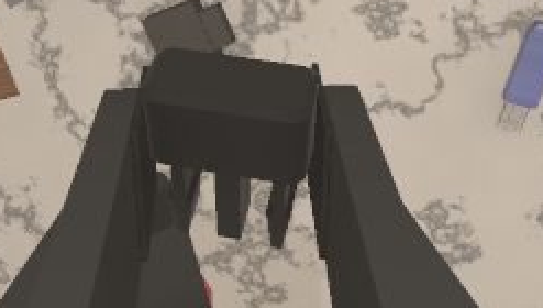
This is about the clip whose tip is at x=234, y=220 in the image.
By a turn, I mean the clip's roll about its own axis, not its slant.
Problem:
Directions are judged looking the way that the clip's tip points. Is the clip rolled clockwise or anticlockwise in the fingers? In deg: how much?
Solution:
13 deg clockwise

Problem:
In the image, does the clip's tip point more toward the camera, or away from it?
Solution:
away
